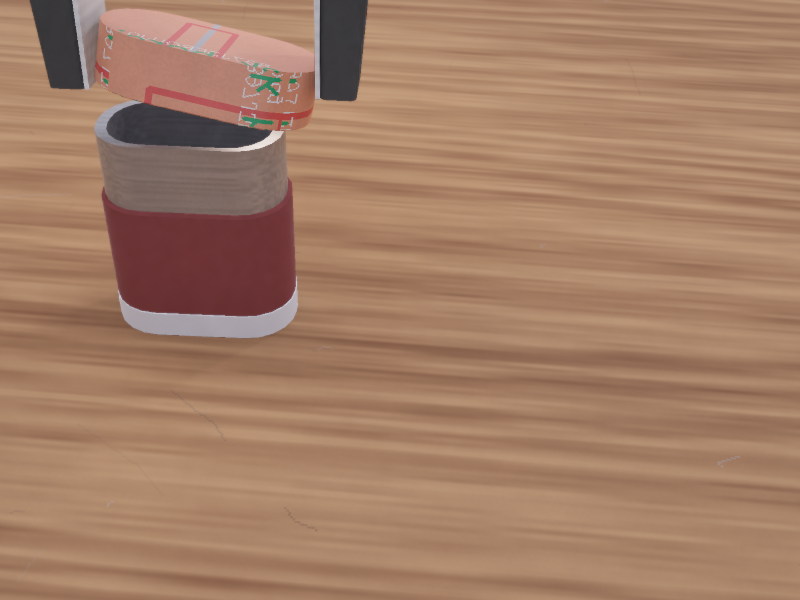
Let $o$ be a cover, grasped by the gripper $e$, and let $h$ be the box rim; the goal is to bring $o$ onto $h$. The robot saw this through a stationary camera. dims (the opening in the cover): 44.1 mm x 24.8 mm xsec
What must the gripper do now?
Swing the cover's upper end 14° to the left and 8° toward the viewer, pivoting on its bottom. Shift the cover 3.8 mm to the left and 0.8 mm away from the viewer. Then guide it straight on.
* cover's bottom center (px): (205,97)
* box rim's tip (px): (191,124)
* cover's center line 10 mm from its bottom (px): (211,53)
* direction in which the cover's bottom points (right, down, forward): [-0.23, 0.87, 0.44]
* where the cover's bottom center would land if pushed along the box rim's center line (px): (208,124)
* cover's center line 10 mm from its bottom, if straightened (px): (201,55)
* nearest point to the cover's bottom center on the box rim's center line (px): (188,96)
